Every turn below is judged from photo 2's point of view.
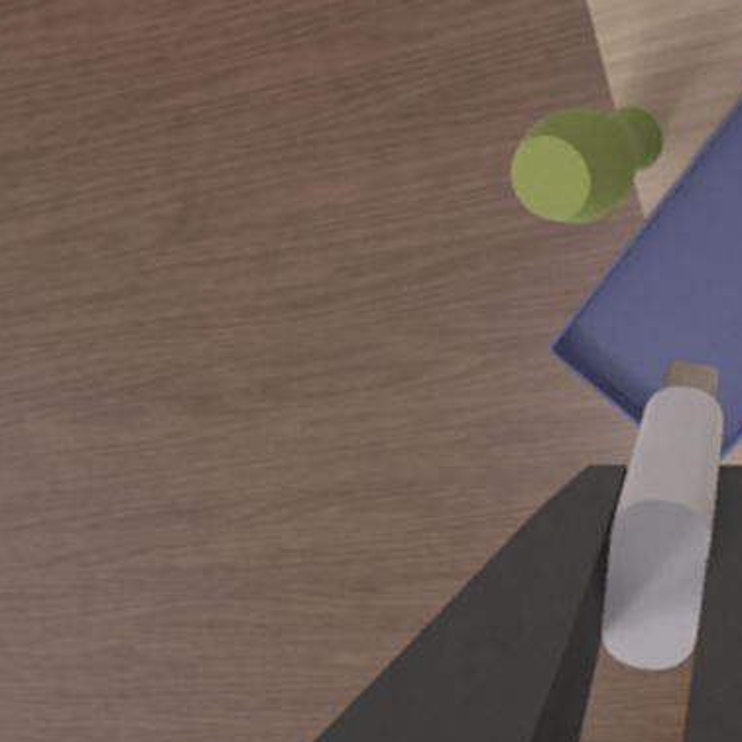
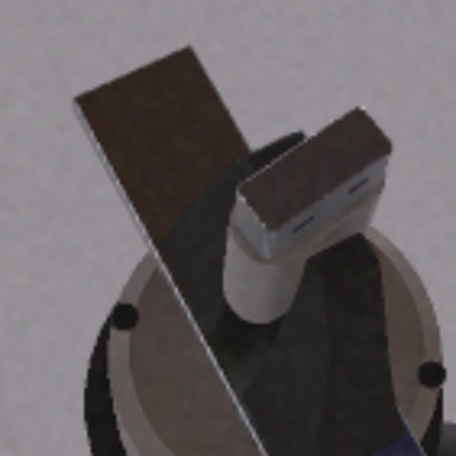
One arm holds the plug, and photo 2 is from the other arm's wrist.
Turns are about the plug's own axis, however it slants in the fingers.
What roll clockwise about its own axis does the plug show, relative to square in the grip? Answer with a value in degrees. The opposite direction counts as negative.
-9

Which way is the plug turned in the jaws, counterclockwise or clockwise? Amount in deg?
9° counterclockwise

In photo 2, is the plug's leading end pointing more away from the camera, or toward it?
toward
